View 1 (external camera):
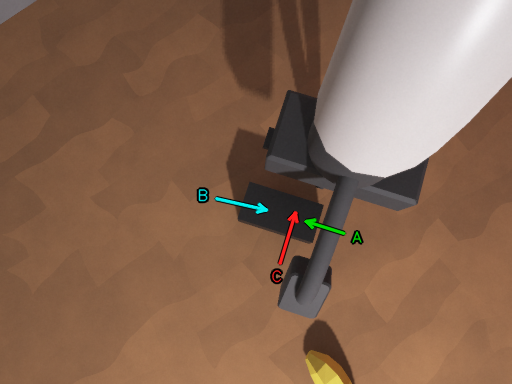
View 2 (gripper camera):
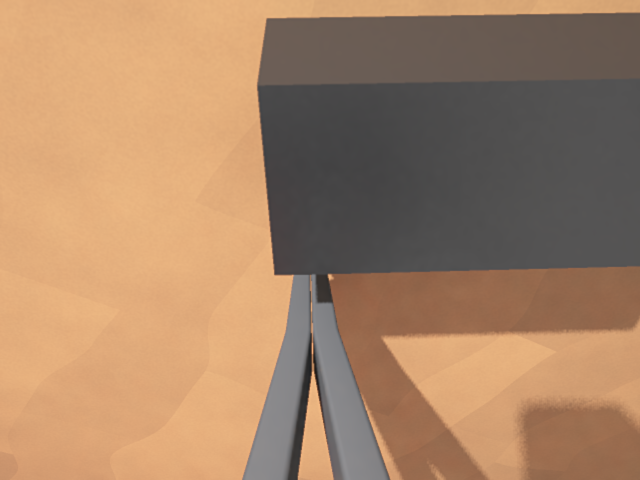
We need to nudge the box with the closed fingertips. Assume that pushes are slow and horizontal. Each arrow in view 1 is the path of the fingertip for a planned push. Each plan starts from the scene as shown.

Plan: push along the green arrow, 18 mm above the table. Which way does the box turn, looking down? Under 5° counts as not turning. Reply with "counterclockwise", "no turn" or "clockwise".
no turn

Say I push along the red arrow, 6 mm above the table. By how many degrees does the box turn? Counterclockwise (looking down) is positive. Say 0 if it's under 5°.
36

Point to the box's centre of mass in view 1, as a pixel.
(279, 213)
